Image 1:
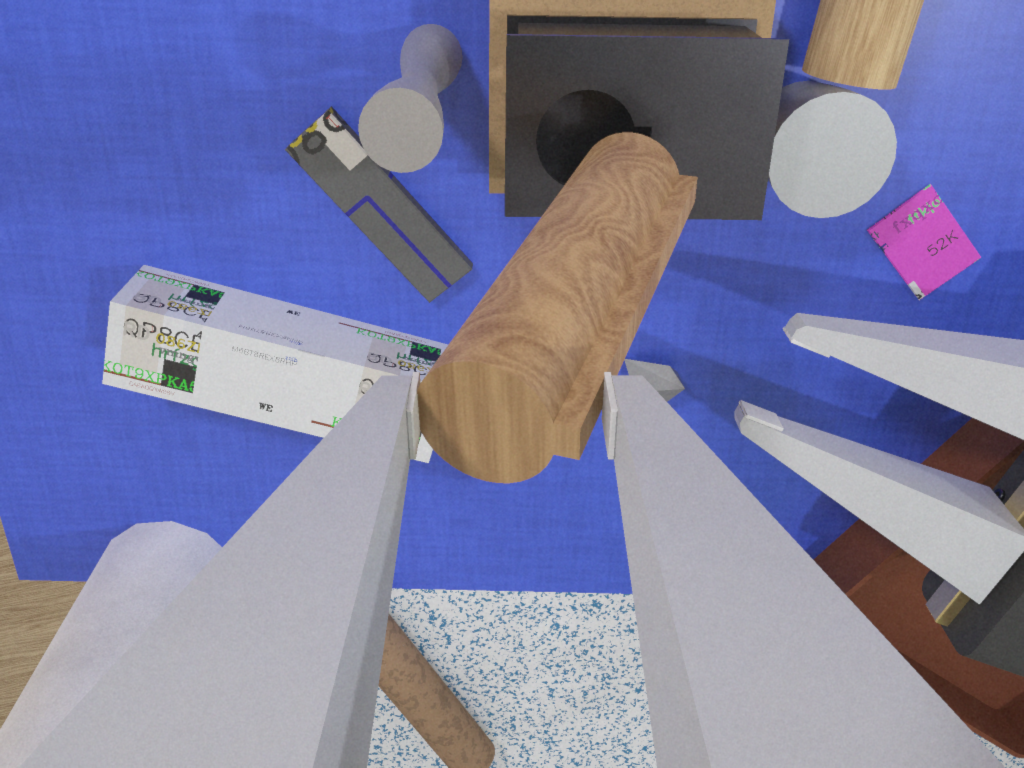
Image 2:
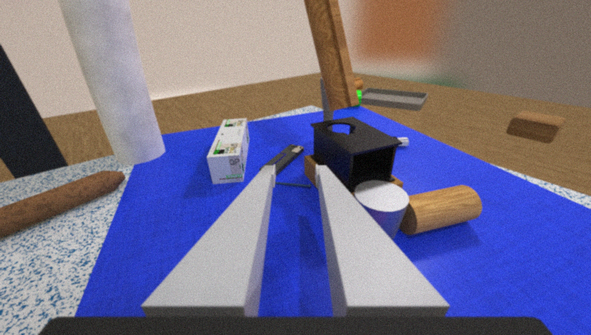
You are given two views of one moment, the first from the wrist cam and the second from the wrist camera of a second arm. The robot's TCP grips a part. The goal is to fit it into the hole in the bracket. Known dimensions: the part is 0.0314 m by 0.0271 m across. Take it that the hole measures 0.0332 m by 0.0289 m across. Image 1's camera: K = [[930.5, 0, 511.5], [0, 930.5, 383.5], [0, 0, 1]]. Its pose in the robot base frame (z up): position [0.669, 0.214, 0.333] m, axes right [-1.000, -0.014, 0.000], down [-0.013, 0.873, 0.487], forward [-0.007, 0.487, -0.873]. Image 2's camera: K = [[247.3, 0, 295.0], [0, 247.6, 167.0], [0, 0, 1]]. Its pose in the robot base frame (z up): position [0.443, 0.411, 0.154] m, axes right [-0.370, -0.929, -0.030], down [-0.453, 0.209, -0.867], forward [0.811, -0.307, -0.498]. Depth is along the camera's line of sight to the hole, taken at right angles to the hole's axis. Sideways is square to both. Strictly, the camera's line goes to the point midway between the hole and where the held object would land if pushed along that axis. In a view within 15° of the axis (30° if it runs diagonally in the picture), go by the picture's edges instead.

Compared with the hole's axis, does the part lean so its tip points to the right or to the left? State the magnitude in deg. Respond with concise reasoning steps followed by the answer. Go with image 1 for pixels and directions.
Tip at x=629, y=181
50 mm back along its center line: x=577, y=267
If it were straight, that would be at x=654, y=248
The difference has a component of 79.5 px to the left
At about 4.49 px/mm, that's 79.5 / 4.49 = 17.7 mm
Its tail end leans asin(17.7 / 50) = 21° that way, so its tip points to the right
So: Right, 21°
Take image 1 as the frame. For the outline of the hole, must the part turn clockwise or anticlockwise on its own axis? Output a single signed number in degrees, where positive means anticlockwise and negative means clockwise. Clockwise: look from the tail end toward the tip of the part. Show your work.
Across its tip, its midline runs from x=573, y=174 to x=687, y=188
Matched to the hole, that would run from x=573, y=173 to x=687, y=189
So it's rolled about 1° anticlockwise
So: -1
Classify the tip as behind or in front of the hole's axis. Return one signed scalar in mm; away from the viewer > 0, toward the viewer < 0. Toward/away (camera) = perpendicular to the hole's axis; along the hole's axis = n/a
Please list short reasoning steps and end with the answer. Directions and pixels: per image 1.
Image 1: tip at x=629, y=181, hole at x=586, y=141
Image 2: tip at x=344, y=107, hole at x=341, y=127
Let g be the gap along the axis, d the offset away from image 1's camera, and s the offset to the right in image 1
s ≈ 8.1 mm
In image 1 it looks 13.4 mm out along the axis: 0.26 g + 0.96 d - 0.05 s = 13.4
In image 2 it looks 18.3 mm out along the axis: 0.94 g - 0.28 d - 0.21 s = 18.3
Solving: g = 23.7 mm, d = 8.0 mm
So: 8.0
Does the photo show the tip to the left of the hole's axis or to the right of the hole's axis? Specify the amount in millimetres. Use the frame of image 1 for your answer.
Right, 8.1 mm
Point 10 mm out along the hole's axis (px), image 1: x=588, y=150
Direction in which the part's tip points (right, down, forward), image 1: [0.33, -0.56, 0.76]
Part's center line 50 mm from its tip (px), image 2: x=331, y=50
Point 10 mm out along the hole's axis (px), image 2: x=341, y=117
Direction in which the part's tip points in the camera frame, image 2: [0.27, 0.93, 0.24]
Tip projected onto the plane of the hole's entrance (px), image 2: x=342, y=131
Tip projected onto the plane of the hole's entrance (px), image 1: x=620, y=157
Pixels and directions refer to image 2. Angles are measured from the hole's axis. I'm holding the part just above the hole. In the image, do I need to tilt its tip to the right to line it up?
No
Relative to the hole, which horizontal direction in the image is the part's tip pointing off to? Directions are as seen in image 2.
Right
